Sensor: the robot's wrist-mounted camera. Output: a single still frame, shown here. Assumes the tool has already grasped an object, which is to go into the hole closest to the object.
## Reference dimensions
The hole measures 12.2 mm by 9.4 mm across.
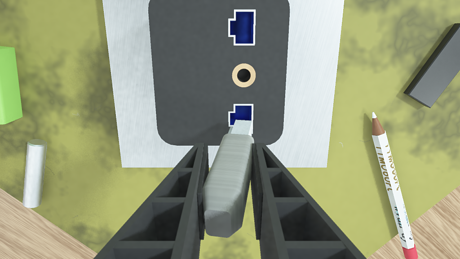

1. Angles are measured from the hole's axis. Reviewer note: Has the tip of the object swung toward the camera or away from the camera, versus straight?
The tip has swung 7° toward the camera.
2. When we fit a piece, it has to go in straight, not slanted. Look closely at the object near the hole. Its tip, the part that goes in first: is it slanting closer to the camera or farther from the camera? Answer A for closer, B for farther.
A
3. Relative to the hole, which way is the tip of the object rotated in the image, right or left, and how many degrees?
Right, 11 degrees
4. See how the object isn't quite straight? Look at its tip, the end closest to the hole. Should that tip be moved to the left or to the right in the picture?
Left
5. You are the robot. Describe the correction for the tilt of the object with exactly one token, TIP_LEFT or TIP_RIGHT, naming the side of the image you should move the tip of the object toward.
TIP_LEFT
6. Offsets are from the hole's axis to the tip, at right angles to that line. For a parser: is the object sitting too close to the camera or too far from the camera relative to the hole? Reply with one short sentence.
It is too far from the camera.
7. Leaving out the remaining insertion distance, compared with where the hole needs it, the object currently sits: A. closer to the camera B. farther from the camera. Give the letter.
B
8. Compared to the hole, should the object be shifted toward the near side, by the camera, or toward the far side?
Toward the near side, 3 mm.
